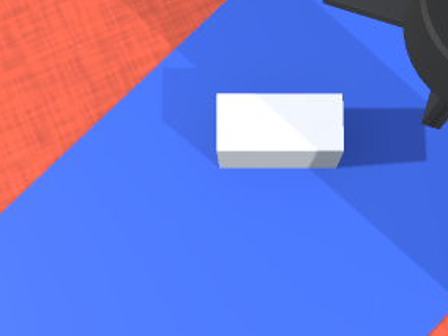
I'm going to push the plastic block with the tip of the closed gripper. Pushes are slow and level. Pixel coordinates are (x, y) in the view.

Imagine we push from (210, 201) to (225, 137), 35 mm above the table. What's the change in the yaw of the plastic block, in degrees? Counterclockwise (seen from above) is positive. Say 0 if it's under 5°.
-22
